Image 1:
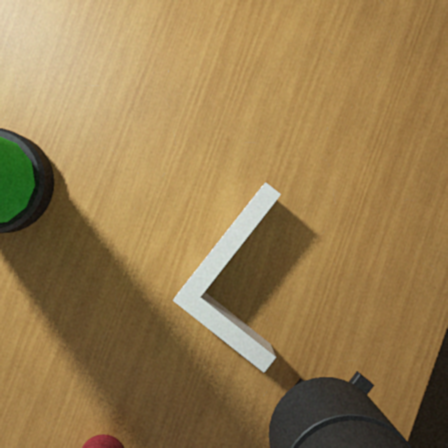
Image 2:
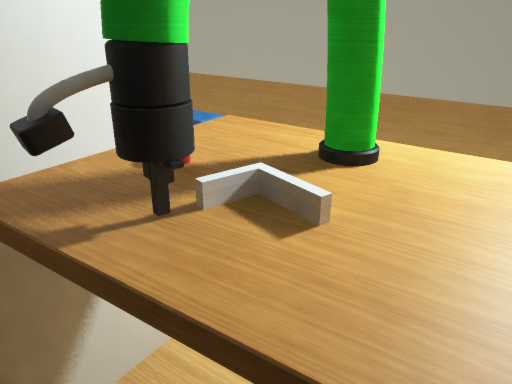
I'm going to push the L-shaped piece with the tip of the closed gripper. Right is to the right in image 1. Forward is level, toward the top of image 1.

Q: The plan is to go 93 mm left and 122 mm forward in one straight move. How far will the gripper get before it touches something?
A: About 37 mm
